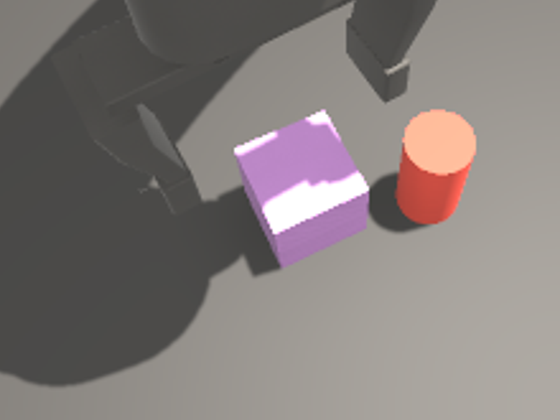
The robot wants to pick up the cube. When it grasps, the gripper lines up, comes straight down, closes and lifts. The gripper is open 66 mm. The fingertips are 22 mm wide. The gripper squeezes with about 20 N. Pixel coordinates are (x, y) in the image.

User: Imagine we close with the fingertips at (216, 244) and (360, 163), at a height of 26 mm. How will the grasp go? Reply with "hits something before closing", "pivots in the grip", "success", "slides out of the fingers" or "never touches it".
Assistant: success
